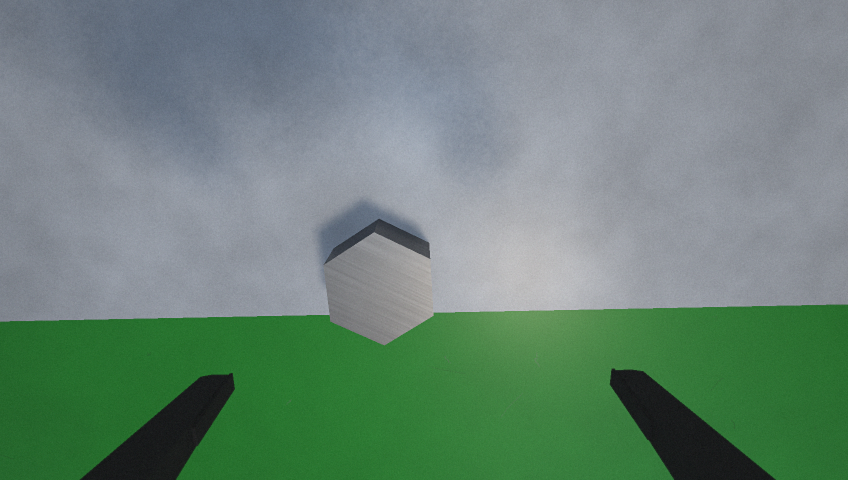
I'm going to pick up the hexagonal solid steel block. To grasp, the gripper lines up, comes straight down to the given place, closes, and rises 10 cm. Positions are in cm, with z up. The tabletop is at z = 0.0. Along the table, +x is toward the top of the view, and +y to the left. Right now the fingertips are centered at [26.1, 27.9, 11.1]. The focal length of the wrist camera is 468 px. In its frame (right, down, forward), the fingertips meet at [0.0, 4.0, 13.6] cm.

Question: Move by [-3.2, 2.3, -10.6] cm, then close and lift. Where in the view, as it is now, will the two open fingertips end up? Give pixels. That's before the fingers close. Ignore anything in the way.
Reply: [273, 320] and [480, 317]

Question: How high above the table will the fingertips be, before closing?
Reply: 0.5 cm

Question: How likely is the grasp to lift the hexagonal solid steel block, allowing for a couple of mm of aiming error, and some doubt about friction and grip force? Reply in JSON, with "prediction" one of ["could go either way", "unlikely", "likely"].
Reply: {"prediction": "unlikely"}
